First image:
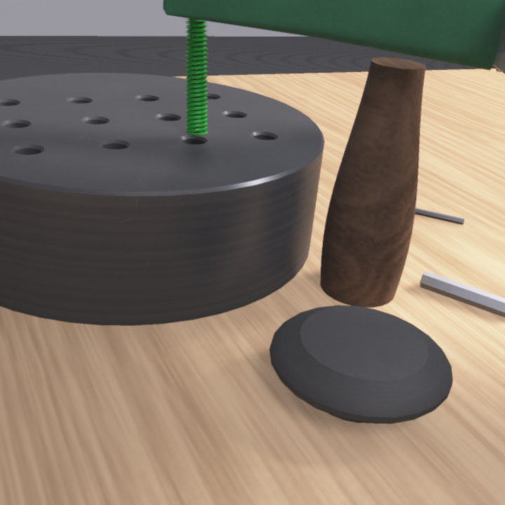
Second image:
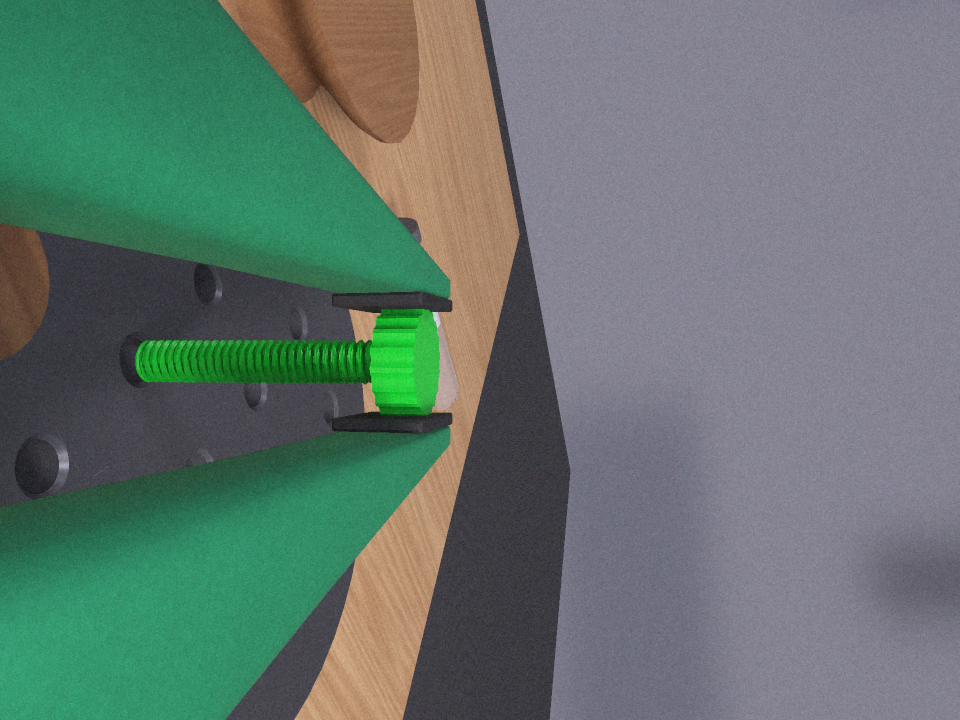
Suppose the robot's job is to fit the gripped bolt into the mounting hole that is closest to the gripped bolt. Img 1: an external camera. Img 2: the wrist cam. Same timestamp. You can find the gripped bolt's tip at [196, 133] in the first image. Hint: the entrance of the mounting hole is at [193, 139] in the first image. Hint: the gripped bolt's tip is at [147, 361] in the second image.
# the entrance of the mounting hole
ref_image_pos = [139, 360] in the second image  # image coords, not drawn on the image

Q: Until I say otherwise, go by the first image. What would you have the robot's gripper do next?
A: Tilt the gripped bolt's tail end 3° right and 5° towards the camera, pivoting on its tip. Move the gripped bolt 1.2 mm left. Then push it straight in.
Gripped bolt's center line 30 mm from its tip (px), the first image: [196, 47]
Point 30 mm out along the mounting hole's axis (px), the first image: [196, 56]
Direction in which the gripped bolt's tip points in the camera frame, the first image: [-0.03, 0.92, 0.39]
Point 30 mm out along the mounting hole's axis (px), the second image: [283, 348]
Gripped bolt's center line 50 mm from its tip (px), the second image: [407, 362]
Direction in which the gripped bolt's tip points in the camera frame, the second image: [-0.98, 0.00, 0.18]
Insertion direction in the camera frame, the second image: [-0.97, 0.07, 0.24]
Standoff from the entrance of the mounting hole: 2.6 mm
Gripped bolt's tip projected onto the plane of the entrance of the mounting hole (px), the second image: [135, 361]
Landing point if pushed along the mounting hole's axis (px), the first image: [196, 140]
